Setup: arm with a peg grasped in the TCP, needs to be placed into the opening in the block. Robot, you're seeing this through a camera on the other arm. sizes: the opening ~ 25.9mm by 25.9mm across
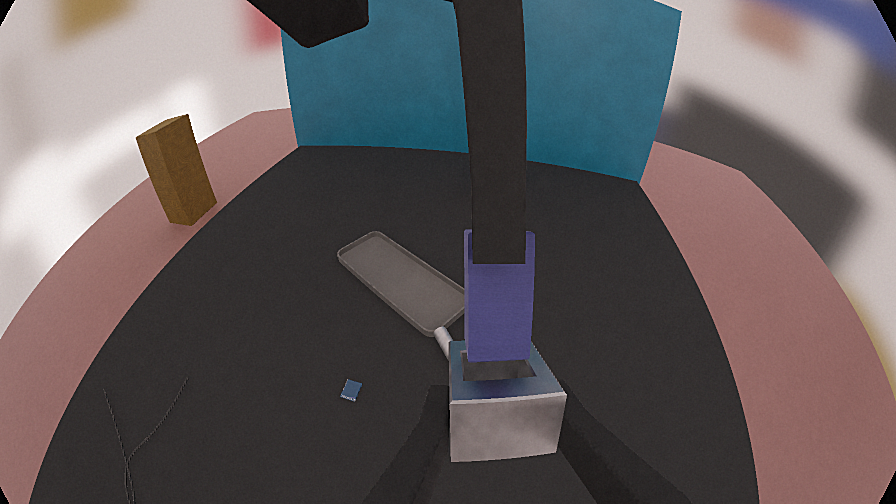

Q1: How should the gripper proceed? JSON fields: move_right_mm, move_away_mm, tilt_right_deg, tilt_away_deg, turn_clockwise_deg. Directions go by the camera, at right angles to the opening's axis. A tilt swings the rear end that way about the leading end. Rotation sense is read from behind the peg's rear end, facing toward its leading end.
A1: {"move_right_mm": 0.4, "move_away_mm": 0.3, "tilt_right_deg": 0, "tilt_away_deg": 0, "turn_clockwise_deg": 0}
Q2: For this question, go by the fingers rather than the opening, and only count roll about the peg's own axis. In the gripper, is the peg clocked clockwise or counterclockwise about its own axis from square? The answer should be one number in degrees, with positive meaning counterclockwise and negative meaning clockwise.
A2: 9
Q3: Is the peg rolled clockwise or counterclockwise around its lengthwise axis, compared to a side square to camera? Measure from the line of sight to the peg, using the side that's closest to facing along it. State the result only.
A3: counterclockwise
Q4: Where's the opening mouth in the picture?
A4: [495, 362]
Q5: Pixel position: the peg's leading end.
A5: [494, 349]
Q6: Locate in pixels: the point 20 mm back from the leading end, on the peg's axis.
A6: [496, 301]
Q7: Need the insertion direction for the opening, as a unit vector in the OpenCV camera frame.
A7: [0.02, 0.99, 0.13]
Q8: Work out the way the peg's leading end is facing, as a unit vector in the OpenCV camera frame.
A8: [0.02, 0.99, 0.13]
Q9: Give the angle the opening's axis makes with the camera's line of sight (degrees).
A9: 63 degrees
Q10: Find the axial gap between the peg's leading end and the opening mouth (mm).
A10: 6.3 mm
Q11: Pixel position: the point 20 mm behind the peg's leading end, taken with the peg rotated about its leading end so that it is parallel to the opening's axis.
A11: [495, 301]
